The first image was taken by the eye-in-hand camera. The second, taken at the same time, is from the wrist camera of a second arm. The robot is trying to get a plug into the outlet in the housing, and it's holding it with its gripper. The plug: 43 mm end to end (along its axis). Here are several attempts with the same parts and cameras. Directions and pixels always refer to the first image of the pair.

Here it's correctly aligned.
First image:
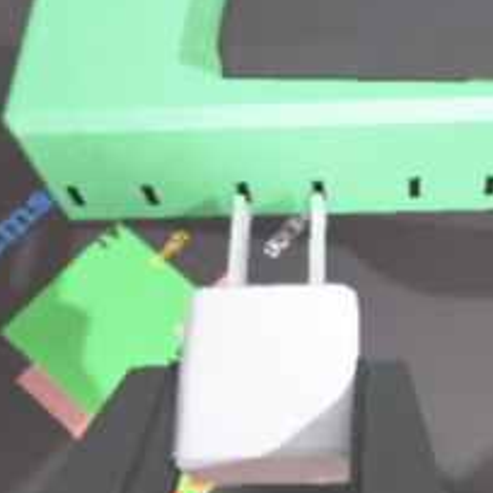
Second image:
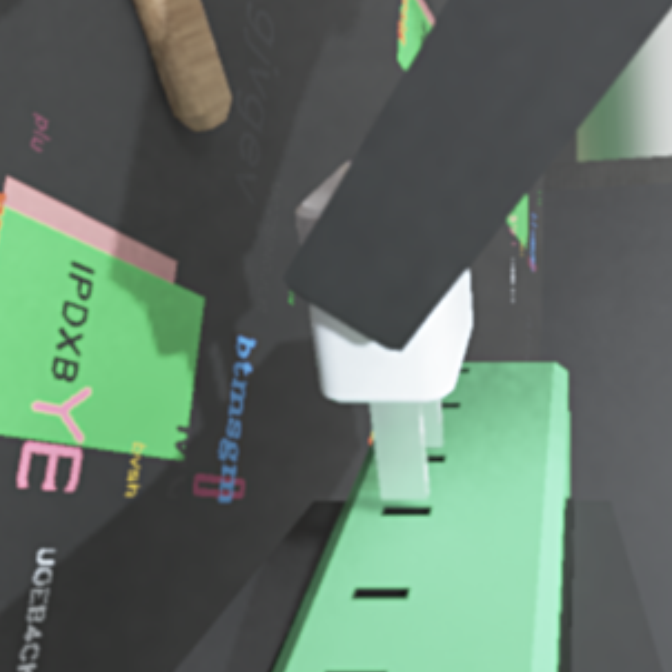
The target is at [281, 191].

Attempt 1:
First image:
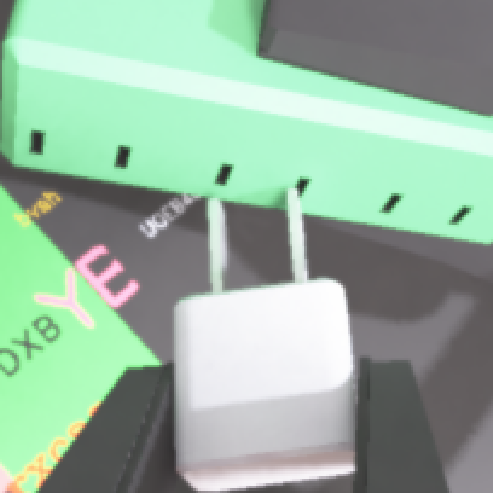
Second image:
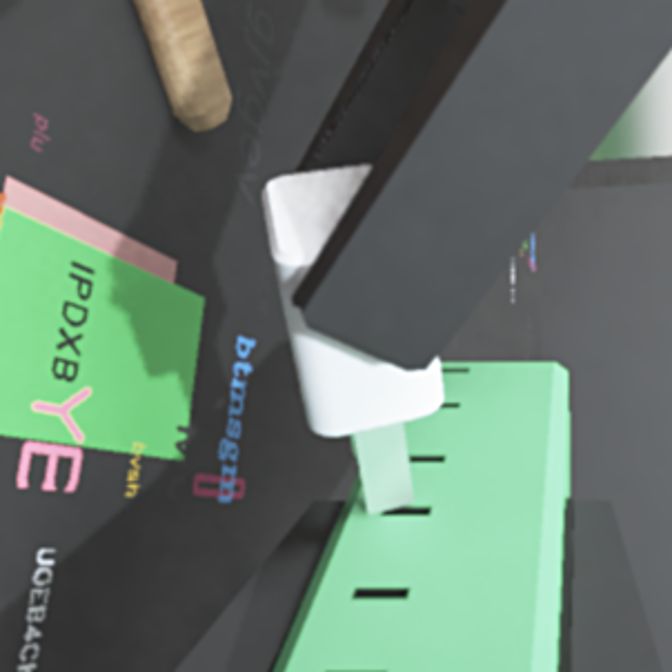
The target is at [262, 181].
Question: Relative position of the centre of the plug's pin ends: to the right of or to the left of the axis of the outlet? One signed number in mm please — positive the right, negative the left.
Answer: -1.0

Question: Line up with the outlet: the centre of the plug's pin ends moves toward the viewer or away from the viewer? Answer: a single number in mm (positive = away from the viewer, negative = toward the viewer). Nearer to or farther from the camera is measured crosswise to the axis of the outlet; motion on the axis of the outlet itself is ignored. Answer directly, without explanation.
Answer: -4.6

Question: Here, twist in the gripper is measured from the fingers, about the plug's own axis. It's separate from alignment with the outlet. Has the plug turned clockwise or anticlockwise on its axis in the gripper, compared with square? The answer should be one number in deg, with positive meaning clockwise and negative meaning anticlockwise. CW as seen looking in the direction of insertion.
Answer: 0

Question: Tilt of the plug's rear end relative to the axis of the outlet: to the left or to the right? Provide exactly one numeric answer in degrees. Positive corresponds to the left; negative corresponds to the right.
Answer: -7
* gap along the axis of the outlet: 1.0 mm

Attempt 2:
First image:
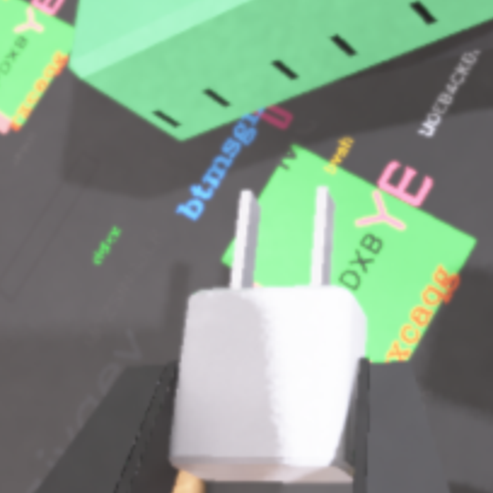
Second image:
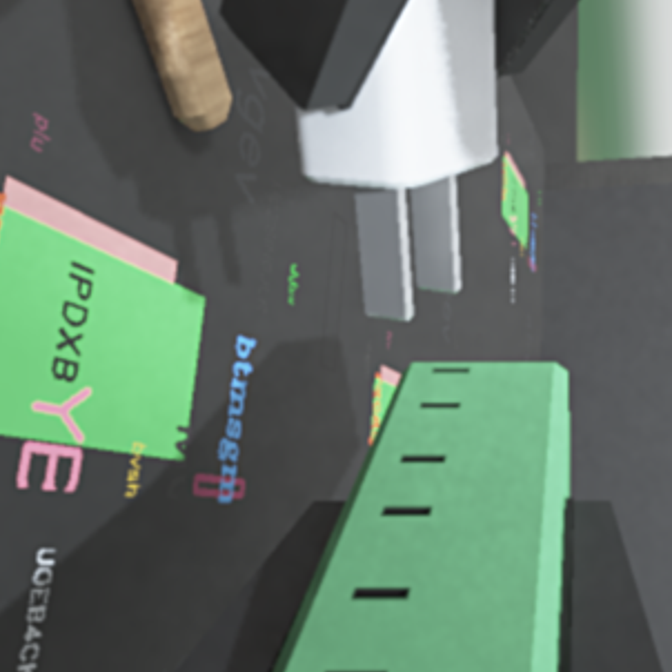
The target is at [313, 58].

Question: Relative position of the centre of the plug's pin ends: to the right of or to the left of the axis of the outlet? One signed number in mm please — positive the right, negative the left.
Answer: -4.1

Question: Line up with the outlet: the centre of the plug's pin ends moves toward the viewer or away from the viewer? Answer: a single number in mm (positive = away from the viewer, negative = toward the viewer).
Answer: -1.2

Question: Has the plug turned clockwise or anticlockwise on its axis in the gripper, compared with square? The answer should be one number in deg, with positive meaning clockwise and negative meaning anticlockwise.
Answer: -9

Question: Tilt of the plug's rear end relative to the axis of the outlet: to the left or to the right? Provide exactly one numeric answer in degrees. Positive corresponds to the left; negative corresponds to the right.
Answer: 4
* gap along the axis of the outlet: 27.0 mm

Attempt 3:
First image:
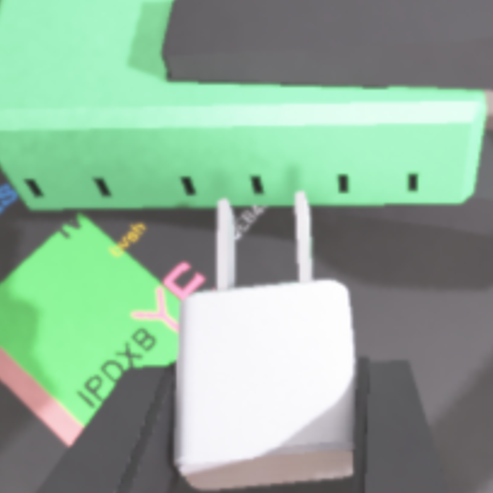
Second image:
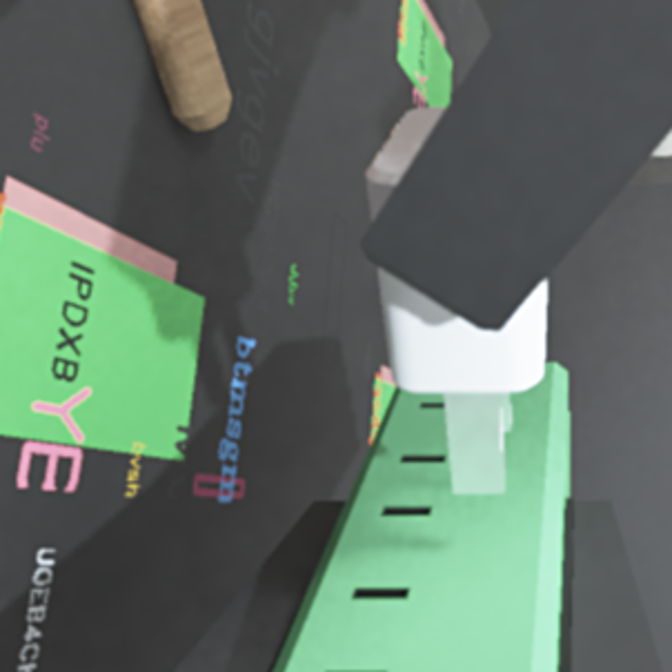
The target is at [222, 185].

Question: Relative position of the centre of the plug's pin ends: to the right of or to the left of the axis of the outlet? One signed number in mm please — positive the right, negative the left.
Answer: 7.4

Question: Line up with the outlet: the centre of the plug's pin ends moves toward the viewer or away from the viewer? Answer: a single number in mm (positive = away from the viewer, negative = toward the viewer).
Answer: 13.1

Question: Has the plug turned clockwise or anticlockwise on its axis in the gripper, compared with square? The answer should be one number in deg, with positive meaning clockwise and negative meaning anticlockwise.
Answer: 0

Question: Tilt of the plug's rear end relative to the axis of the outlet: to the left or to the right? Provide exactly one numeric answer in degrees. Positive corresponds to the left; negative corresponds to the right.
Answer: -4
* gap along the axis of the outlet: 10.7 mm

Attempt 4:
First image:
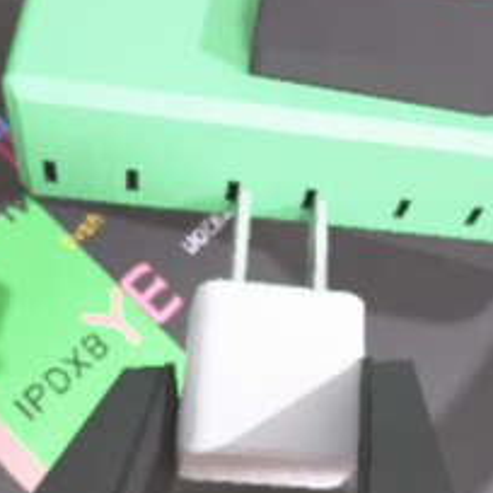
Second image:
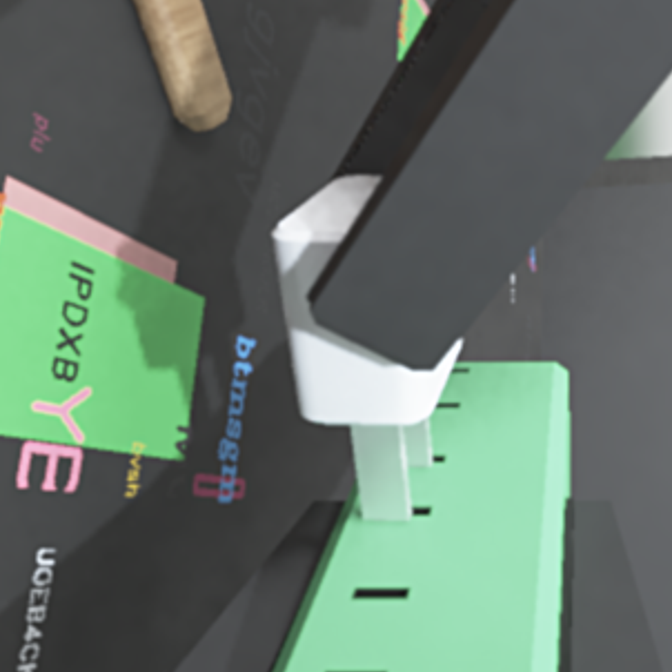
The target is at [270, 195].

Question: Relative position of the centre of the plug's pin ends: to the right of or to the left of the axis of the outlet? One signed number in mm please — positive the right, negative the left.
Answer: 1.7

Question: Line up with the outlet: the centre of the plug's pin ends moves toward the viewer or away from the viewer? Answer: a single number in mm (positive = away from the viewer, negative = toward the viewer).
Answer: -2.1

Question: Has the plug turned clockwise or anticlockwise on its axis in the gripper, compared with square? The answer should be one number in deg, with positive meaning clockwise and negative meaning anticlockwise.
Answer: 18

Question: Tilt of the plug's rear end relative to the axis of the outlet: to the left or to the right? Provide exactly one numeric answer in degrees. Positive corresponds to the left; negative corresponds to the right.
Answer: 0
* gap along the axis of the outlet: 0.2 mm

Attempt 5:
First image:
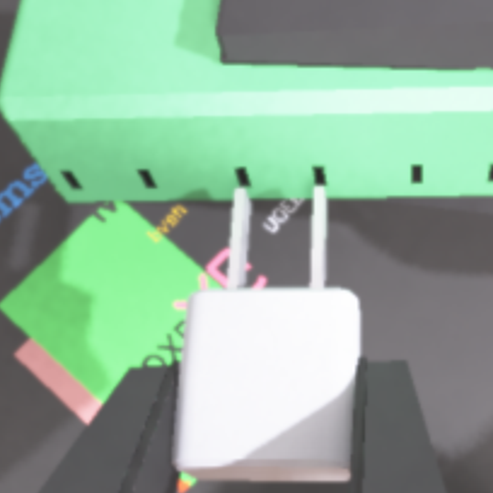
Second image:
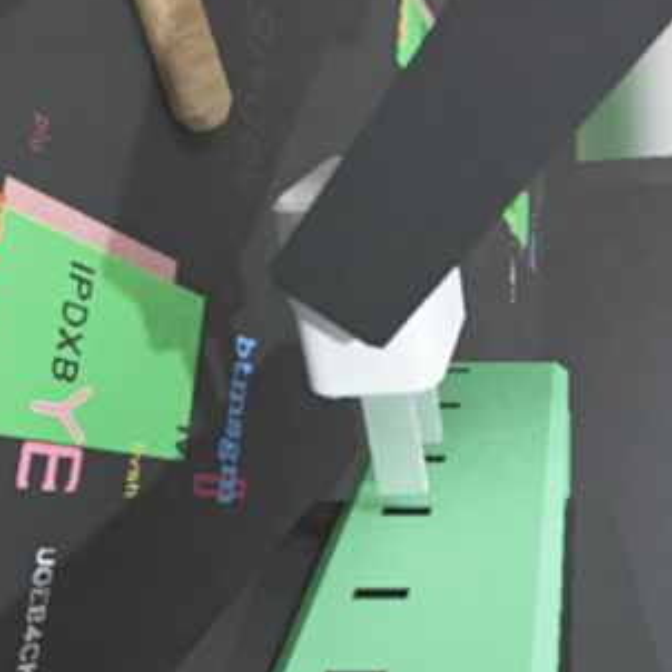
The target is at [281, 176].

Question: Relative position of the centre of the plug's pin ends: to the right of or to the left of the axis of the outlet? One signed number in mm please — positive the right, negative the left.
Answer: 0.2

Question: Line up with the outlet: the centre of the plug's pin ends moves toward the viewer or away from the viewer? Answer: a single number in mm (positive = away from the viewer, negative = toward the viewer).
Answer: 0.0

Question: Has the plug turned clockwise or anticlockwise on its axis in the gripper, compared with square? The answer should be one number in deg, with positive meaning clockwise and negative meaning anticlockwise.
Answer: 1

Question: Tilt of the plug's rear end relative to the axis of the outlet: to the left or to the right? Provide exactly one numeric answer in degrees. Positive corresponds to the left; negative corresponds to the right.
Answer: 0
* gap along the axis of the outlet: 3.2 mm
